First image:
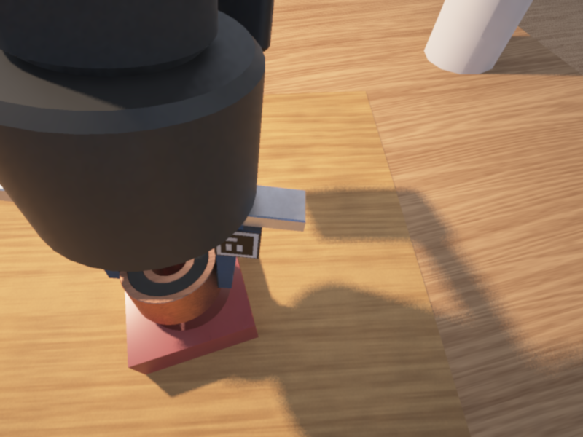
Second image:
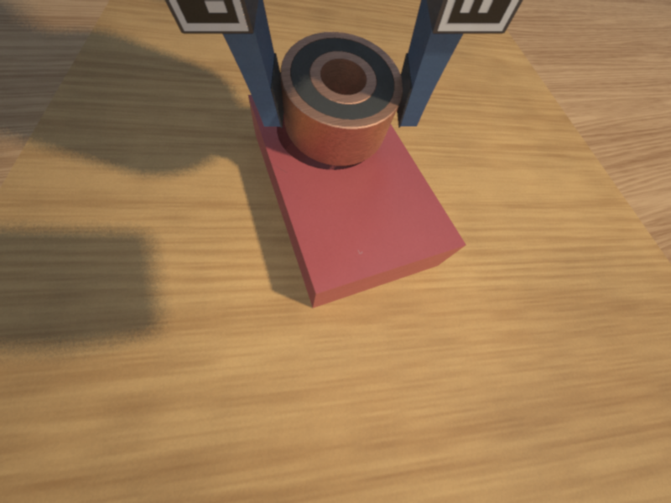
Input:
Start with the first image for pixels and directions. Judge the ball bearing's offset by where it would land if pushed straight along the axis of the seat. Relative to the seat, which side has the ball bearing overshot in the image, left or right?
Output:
Left

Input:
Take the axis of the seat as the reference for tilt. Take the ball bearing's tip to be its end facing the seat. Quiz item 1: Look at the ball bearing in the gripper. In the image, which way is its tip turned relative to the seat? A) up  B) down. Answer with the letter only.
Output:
B

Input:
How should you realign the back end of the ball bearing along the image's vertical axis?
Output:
Tilt it down

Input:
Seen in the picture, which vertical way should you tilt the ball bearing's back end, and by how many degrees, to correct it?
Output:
Down, 9.0°
